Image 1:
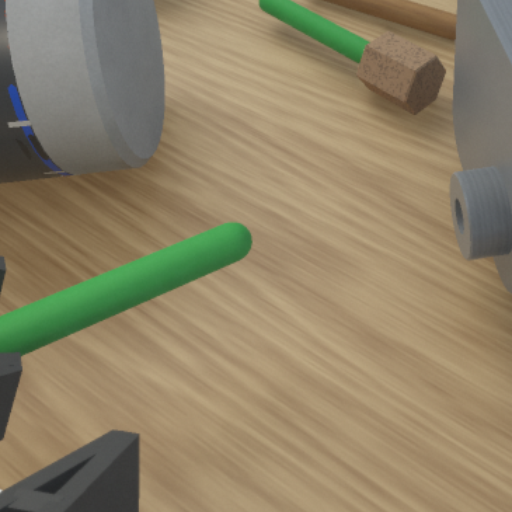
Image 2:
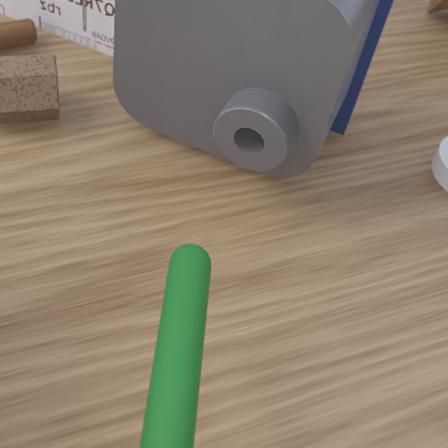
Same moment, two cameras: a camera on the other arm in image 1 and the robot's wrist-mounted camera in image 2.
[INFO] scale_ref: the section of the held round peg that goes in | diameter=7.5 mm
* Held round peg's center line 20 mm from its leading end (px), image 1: (142, 280)
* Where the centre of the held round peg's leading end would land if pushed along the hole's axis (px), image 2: (270, 118)
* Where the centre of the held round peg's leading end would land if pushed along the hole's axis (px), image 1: (465, 201)
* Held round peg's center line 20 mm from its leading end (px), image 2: (179, 351)
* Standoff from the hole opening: 41.9 mm
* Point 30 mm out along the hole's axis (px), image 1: (316, 238)
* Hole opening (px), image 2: (248, 141)
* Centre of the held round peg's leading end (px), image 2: (192, 248)
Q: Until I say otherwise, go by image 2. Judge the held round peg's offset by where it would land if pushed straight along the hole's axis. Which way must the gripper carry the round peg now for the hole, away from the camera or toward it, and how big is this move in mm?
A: Away from the camera, 9.5 mm.
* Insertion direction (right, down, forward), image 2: [0.46, -0.57, 0.68]
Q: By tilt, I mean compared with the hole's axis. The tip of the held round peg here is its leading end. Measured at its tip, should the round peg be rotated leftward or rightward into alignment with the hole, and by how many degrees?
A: Rightward, 19°
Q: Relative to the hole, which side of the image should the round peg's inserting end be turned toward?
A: Right
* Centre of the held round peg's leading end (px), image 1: (250, 234)
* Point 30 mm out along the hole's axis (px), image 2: (195, 226)
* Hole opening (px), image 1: (459, 216)
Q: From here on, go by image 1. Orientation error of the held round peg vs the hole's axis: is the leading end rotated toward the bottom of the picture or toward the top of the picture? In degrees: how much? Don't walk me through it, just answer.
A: Up, 15°
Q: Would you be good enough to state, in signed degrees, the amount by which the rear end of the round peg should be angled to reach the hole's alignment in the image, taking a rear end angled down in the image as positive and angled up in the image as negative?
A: -15°
